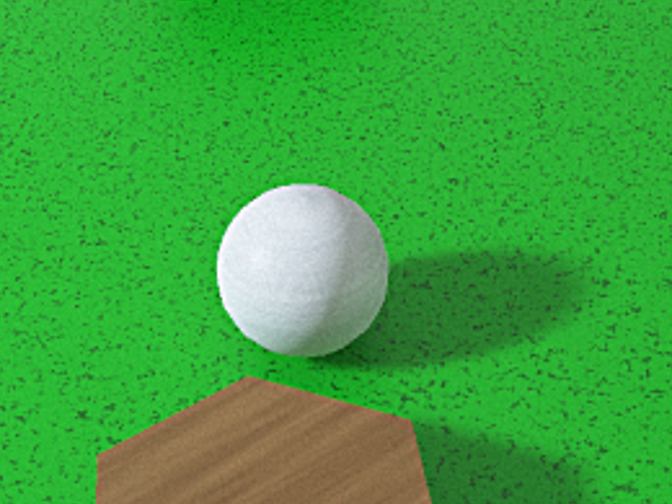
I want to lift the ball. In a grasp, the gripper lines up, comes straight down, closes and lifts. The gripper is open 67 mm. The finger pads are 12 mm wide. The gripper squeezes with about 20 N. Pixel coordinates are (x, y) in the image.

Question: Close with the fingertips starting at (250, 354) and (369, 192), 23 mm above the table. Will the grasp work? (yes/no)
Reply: yes
